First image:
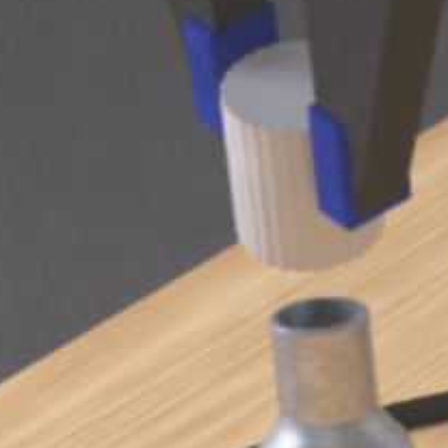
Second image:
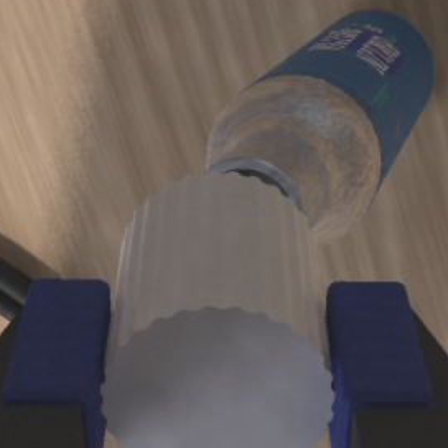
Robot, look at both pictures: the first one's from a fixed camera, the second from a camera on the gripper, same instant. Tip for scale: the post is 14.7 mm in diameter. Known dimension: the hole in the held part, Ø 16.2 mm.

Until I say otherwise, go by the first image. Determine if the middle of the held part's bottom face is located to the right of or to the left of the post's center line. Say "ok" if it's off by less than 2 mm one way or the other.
ok
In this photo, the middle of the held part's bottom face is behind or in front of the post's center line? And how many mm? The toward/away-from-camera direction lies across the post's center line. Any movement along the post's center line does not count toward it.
In front, 0.7 mm
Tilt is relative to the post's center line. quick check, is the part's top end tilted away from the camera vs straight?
no
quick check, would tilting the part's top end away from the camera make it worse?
no
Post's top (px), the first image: (318,313)
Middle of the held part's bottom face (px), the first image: (311,224)
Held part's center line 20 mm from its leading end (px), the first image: (299,112)
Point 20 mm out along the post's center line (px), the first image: (304,182)
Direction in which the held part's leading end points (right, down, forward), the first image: [0.09, 0.75, 0.65]
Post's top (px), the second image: (246,217)
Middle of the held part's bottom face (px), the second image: (219,257)
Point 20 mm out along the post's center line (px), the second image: (195,275)
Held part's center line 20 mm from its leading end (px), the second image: (218,370)
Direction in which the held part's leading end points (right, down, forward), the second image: [-0.01, -0.56, 0.83]
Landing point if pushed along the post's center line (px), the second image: (252,219)
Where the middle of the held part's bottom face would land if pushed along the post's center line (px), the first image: (321,315)
